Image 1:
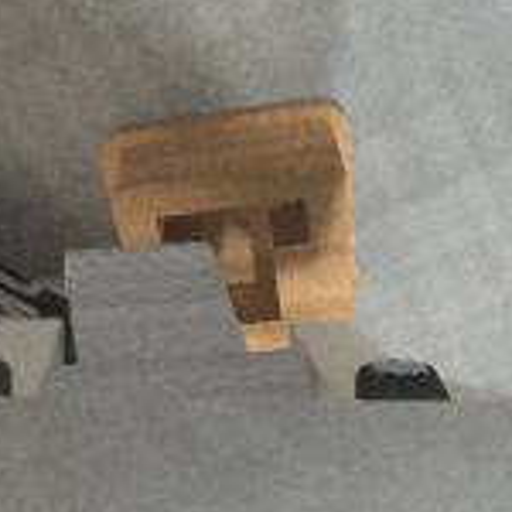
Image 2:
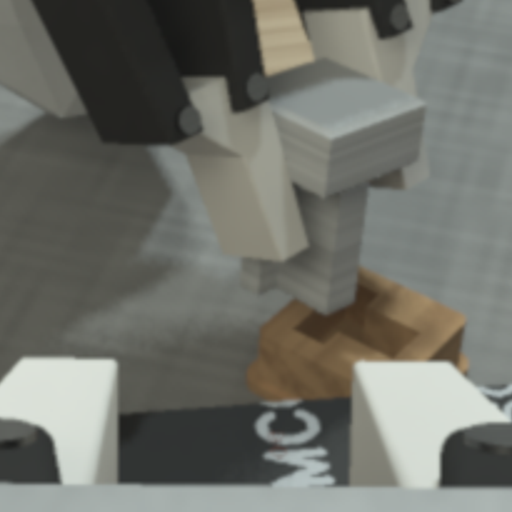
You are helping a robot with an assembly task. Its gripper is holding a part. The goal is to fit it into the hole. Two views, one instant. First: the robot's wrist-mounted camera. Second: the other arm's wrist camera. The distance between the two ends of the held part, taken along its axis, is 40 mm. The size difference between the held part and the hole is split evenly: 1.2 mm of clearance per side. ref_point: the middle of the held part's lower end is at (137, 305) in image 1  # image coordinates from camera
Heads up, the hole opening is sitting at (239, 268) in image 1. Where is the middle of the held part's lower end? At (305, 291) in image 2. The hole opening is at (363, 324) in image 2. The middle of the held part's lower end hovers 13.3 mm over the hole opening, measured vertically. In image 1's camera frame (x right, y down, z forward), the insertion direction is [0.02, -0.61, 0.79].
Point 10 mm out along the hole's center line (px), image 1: (243, 313)
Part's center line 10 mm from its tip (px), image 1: (147, 350)
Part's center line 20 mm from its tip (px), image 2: (316, 196)
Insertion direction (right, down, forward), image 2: [-0.02, 0.76, 0.65]
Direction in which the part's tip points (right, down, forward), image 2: [-0.06, 0.85, 0.53]
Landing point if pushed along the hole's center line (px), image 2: (300, 345)
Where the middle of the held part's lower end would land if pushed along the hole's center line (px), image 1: (138, 245)

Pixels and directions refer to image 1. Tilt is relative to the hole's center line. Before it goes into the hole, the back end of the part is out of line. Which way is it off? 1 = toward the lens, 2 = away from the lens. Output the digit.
1

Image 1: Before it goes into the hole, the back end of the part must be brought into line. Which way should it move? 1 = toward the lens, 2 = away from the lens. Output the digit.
2

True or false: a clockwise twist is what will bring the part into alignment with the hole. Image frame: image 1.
False

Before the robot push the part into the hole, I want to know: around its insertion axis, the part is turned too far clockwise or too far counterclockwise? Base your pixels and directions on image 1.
Too far clockwise

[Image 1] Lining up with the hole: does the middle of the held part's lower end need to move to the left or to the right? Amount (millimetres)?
13.6 mm right

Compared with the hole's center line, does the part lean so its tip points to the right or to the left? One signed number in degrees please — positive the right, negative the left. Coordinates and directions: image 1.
-8

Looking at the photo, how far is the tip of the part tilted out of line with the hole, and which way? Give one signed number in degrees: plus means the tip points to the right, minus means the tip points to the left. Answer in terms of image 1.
-8°

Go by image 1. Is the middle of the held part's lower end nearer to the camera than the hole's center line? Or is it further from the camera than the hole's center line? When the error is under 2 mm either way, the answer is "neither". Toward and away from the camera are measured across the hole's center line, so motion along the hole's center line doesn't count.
Nearer

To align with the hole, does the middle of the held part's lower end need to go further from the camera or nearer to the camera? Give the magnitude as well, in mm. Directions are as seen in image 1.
4.6 mm further
